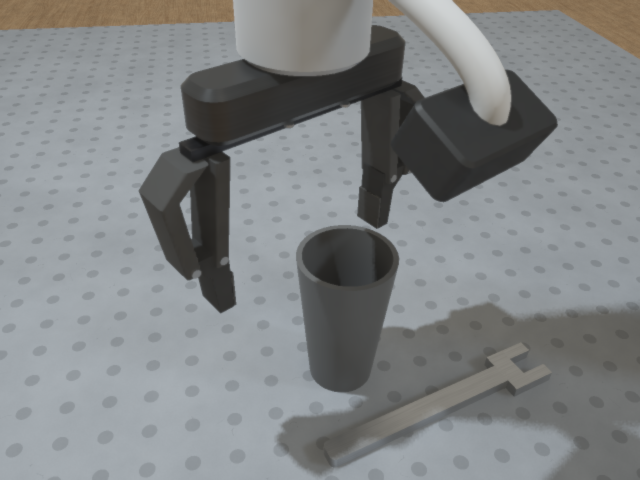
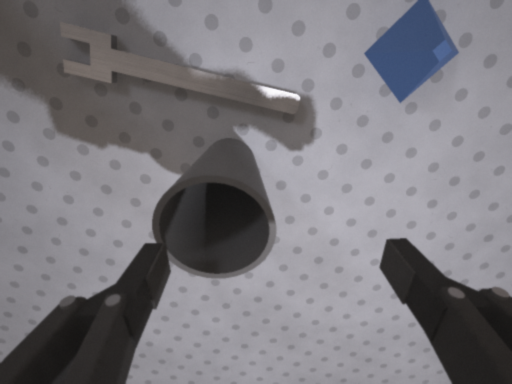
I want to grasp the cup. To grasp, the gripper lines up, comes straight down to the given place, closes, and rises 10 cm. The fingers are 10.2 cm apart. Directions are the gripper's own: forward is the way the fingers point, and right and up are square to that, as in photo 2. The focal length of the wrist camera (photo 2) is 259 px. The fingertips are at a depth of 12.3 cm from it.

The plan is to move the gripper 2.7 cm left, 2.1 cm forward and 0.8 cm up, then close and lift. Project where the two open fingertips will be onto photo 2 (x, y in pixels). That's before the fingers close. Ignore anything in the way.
[125, 220] and [317, 217]

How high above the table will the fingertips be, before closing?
9.3 cm

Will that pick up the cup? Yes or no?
Yes
